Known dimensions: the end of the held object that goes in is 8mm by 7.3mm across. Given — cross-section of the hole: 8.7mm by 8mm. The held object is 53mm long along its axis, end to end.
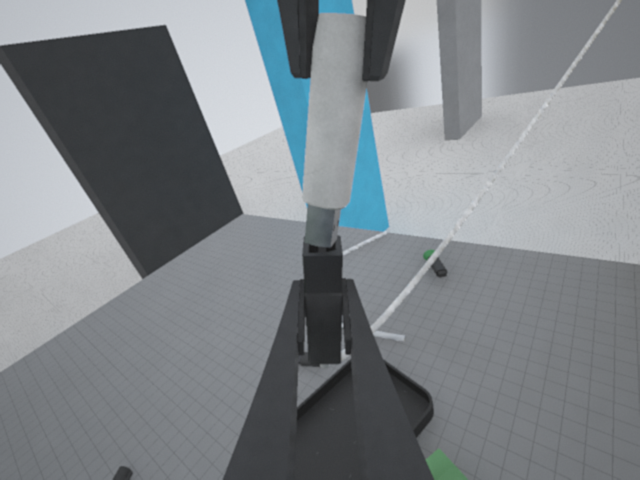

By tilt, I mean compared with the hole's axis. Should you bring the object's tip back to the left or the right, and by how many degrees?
The right, 7°
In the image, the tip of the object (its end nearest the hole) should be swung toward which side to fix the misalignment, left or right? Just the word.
right
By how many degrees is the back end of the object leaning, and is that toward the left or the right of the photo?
7°, toward the right.
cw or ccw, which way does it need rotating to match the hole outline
ccw
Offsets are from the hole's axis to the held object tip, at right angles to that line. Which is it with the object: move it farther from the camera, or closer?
Move it farther from the camera, 2.1 mm.
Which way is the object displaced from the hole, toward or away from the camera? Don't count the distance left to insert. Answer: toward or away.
toward
